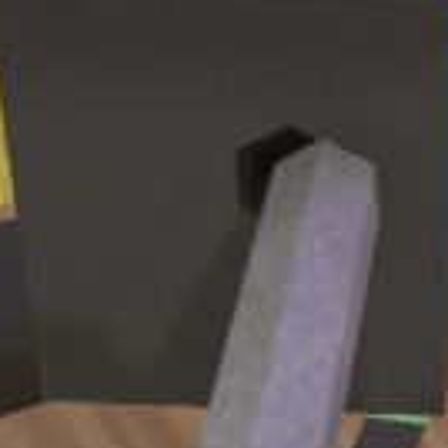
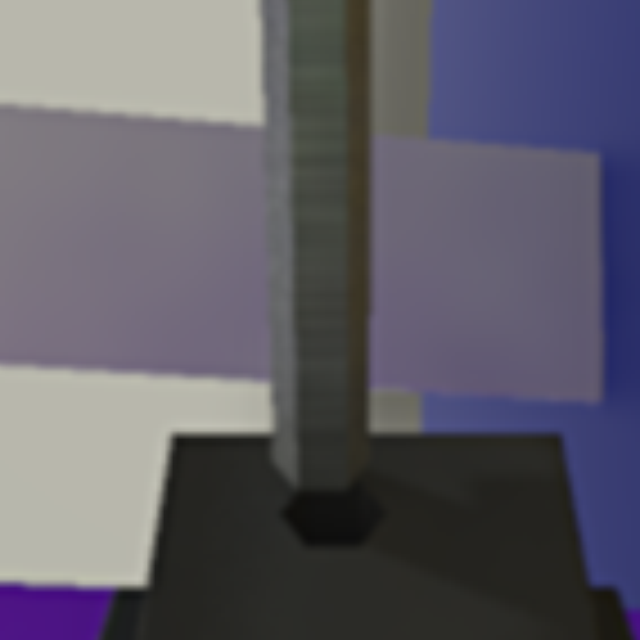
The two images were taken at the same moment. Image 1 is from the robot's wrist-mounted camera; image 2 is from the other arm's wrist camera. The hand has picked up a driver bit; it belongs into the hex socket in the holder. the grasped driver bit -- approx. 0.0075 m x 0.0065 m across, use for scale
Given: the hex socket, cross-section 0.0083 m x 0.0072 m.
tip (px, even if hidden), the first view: [328, 187]
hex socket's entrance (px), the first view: [291, 181]
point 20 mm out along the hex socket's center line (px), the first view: [249, 344]
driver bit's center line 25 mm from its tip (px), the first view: [279, 404]
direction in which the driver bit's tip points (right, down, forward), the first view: [0.01, -0.63, 0.78]
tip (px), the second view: [321, 464]
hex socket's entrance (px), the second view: [333, 513]
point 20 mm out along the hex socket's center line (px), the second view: [331, 295]
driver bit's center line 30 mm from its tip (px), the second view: [317, 122]
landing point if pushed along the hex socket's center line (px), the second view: [321, 488]
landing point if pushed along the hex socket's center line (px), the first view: [332, 170]
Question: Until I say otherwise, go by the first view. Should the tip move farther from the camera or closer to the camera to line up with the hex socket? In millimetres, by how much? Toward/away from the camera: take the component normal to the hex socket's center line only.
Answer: farther, 1.6 mm
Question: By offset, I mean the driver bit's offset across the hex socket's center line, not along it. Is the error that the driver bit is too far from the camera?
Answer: No
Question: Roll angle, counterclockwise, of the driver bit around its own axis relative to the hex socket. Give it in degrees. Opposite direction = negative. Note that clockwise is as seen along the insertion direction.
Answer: 2
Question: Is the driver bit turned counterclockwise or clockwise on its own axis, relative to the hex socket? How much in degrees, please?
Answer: counterclockwise, 2 deg
